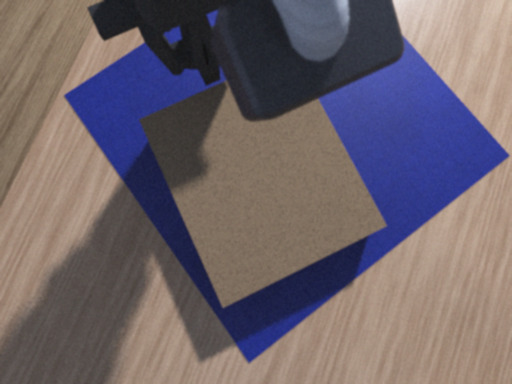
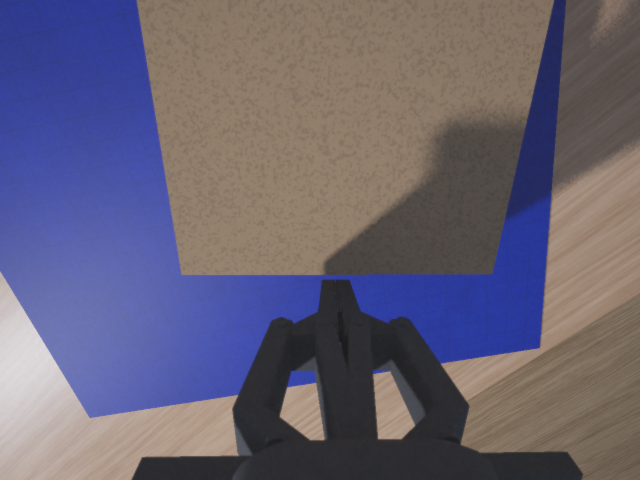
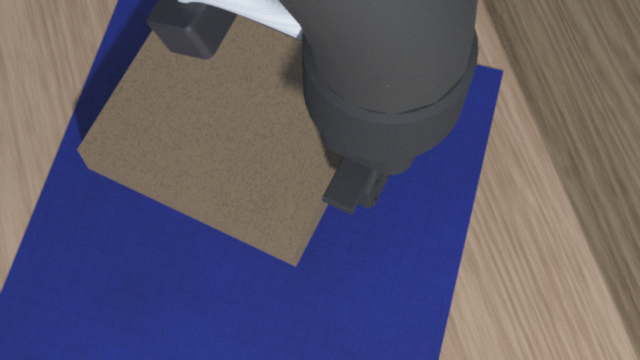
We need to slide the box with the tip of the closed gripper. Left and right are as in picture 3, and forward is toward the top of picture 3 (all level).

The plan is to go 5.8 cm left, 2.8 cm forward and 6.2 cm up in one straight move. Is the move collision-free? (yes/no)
no
